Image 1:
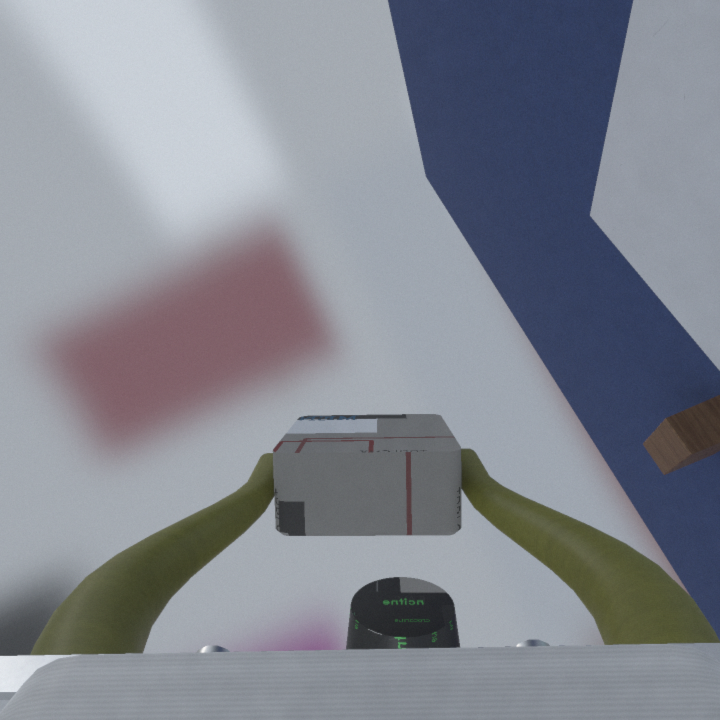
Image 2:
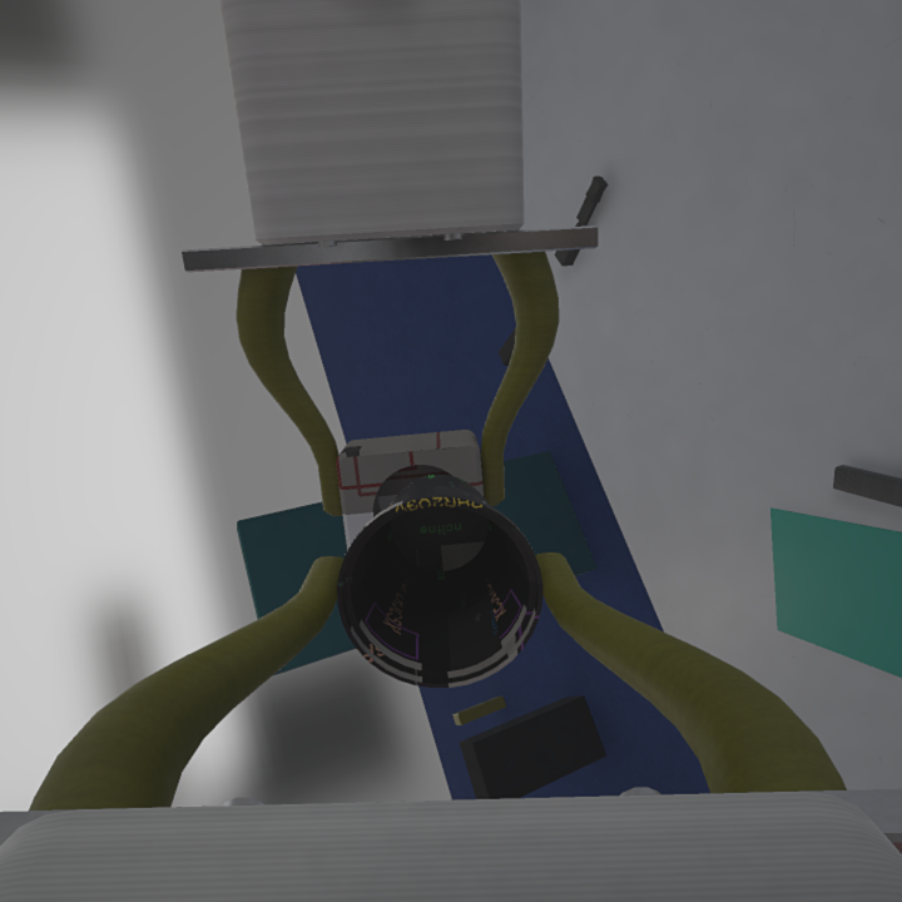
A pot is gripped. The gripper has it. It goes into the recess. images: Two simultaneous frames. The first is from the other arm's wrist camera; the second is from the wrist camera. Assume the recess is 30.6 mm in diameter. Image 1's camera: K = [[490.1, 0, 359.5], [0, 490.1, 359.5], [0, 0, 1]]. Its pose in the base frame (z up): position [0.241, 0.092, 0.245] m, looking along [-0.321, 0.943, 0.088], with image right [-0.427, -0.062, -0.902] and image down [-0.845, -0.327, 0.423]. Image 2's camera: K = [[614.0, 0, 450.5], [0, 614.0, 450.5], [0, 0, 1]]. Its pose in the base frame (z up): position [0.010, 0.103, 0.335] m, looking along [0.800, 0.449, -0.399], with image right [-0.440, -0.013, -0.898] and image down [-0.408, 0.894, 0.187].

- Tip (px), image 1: x=402, y=604
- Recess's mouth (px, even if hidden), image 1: x=378, y=504
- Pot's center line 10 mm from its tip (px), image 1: x=402, y=638
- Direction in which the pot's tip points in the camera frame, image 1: [-0.02, -1.00, -0.08]
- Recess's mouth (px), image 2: x=421, y=511
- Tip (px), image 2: x=439, y=524
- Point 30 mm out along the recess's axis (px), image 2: x=418, y=546
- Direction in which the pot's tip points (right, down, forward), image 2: [-0.02, -0.21, 0.98]
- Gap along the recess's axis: 26.4 mm
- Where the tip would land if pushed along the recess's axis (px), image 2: x=439, y=497
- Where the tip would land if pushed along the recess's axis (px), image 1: x=400, y=510
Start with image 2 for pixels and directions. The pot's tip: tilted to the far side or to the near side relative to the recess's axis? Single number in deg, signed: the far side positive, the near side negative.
0
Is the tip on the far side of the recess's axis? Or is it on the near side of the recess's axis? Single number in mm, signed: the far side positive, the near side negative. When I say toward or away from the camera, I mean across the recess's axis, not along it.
-5.0
